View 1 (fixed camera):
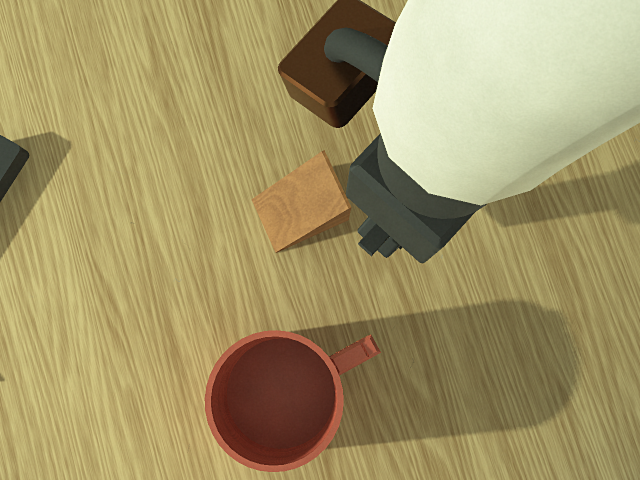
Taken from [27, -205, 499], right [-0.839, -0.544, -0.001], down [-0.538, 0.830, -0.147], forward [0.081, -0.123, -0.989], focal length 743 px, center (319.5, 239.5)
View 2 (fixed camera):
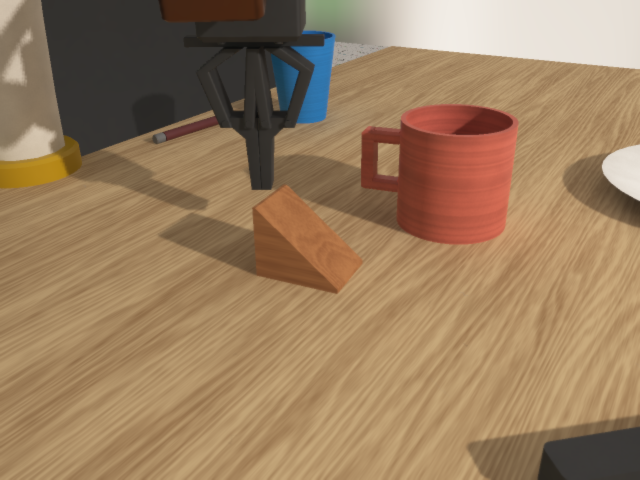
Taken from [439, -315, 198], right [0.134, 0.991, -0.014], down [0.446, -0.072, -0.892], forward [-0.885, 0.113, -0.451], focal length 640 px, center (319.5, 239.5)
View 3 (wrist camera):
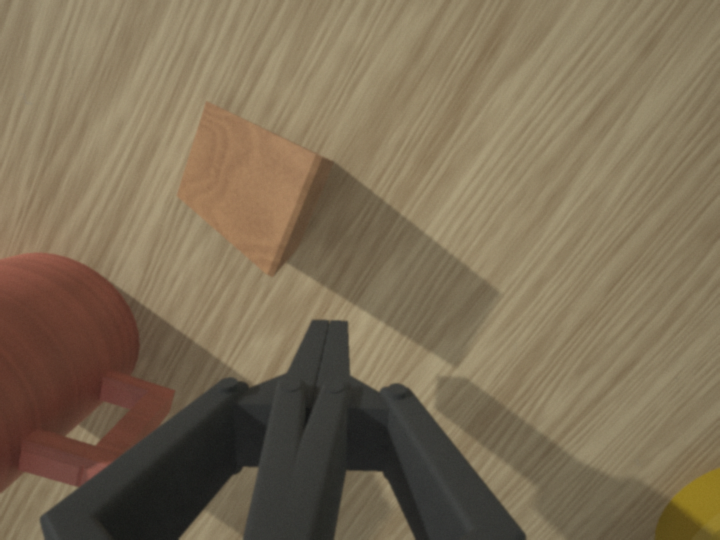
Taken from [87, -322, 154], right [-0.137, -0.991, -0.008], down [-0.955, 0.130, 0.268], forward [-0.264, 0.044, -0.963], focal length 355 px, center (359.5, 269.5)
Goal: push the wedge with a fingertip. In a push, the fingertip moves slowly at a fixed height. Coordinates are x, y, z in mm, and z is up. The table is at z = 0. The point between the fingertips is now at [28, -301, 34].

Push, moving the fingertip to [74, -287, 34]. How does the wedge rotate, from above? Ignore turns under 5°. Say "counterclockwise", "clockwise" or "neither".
clockwise
